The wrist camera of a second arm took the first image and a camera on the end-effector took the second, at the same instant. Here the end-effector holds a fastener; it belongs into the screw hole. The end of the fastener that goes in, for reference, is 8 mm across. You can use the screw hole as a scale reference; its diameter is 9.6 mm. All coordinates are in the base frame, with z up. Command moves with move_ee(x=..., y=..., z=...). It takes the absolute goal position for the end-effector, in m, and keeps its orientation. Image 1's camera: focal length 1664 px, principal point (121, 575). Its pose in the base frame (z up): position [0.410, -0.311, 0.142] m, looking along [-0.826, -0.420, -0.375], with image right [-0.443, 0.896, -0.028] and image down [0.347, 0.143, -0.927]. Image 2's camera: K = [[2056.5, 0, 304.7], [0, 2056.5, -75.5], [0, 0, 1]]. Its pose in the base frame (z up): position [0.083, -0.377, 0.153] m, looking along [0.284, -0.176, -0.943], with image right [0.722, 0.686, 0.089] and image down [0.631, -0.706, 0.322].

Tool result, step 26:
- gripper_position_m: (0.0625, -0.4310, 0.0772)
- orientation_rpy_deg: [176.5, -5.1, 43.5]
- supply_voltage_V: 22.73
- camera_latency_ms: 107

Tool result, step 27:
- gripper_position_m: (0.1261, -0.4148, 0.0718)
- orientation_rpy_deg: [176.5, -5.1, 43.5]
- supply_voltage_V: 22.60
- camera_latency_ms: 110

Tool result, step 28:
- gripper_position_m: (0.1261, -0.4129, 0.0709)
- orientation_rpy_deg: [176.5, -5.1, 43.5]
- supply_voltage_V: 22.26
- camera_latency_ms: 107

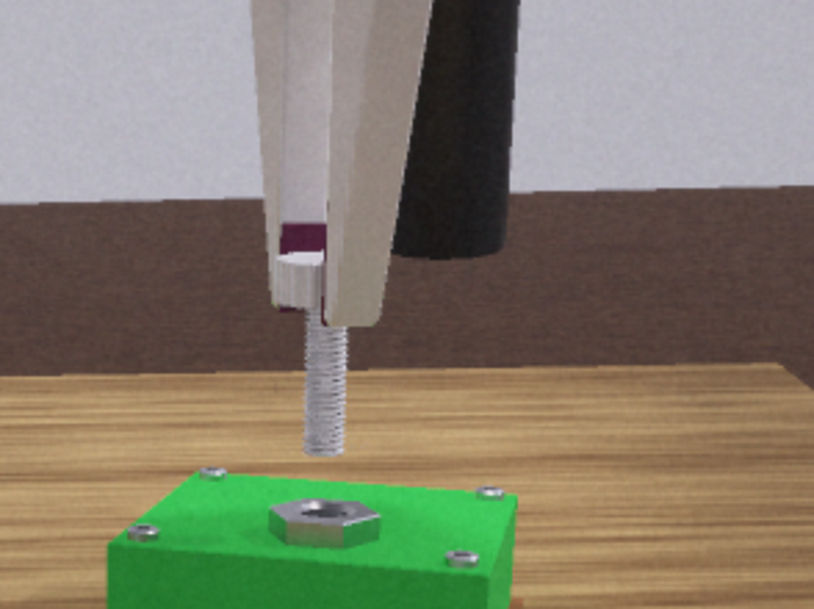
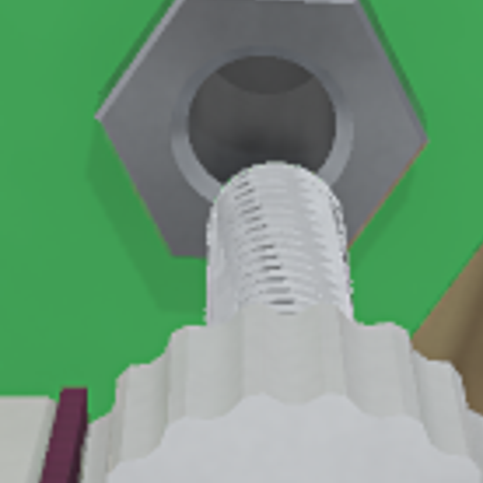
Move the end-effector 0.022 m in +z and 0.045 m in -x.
move_ee(x=0.0811, y=-0.4129, z=0.0929)
